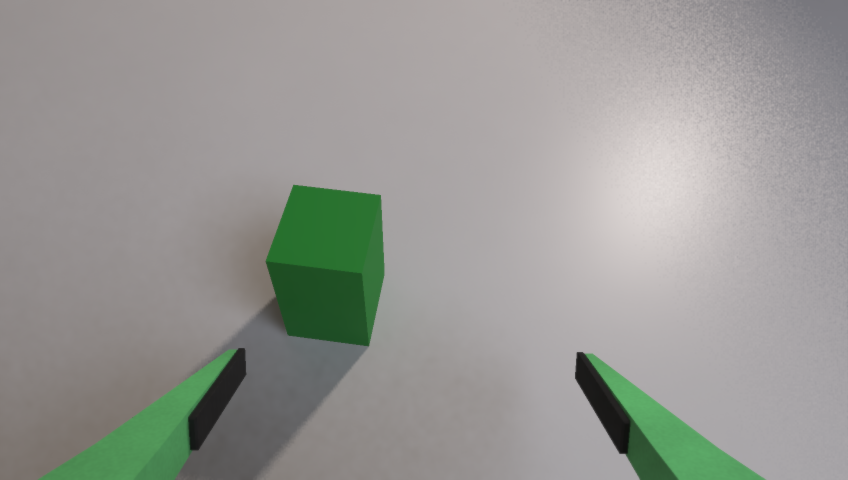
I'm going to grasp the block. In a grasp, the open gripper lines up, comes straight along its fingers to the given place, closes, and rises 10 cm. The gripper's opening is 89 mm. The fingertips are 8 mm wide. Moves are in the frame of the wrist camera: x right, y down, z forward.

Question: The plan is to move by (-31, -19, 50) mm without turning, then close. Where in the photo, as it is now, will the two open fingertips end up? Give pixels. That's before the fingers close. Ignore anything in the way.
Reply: (197, 280) and (451, 283)

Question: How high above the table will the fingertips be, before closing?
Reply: 8 mm

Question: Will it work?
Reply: Yes.
